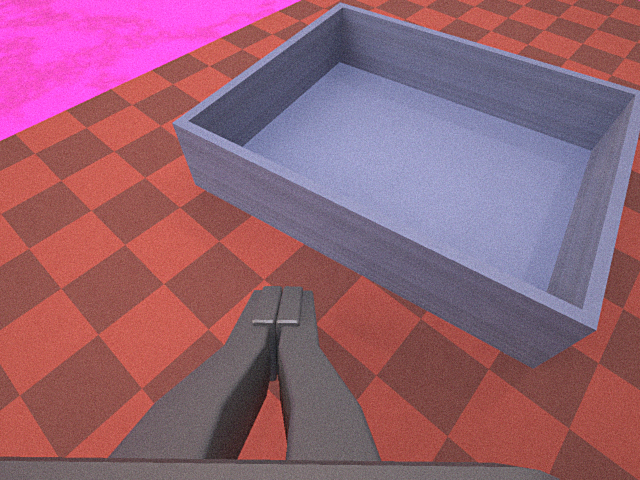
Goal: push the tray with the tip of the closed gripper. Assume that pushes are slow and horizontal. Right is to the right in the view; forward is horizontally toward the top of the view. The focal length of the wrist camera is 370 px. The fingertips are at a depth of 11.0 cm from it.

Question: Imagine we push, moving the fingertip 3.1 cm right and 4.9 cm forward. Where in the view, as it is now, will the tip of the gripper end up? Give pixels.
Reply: (373, 190)

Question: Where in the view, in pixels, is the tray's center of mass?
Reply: (410, 151)

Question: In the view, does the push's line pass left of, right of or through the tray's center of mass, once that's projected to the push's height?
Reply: Through it

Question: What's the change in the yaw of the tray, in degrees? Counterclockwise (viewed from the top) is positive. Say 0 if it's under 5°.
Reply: 0

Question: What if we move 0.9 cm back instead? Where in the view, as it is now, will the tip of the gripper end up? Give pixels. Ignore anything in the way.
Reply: (281, 343)
